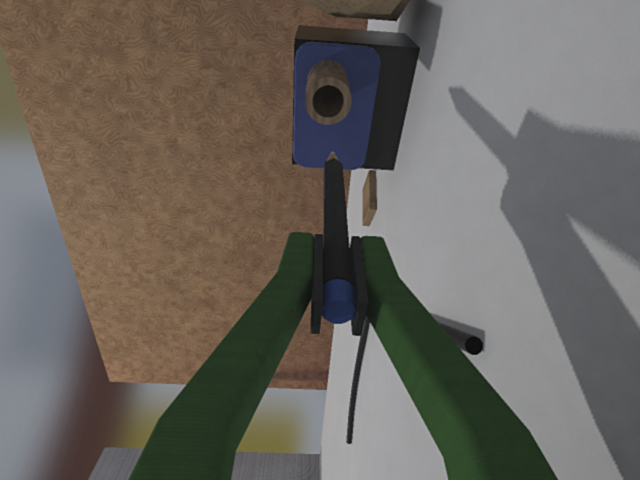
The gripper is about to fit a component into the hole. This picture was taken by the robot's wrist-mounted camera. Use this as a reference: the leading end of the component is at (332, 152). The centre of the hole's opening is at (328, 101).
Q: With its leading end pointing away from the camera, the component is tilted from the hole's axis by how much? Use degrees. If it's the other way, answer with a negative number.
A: 0
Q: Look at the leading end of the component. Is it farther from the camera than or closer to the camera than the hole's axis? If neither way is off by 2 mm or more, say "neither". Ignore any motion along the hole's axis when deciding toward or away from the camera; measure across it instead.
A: farther
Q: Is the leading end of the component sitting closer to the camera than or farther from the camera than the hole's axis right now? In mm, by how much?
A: 10.8 mm farther
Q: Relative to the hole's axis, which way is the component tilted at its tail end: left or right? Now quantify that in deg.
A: 0 degrees
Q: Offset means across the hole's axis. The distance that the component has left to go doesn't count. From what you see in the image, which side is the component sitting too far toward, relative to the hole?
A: The right
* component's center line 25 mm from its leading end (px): (333, 180)
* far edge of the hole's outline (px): (328, 117)
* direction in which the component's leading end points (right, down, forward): [0.01, -0.63, 0.78]
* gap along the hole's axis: 35.4 mm
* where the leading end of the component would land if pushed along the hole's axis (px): (330, 122)
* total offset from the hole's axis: 10.8 mm
